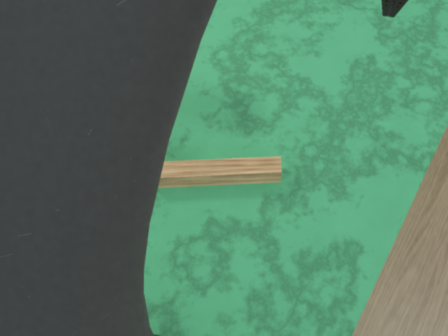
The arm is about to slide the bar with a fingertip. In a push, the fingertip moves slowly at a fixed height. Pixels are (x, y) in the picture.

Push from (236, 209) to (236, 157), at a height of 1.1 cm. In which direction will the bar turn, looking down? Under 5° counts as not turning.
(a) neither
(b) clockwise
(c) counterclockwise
c
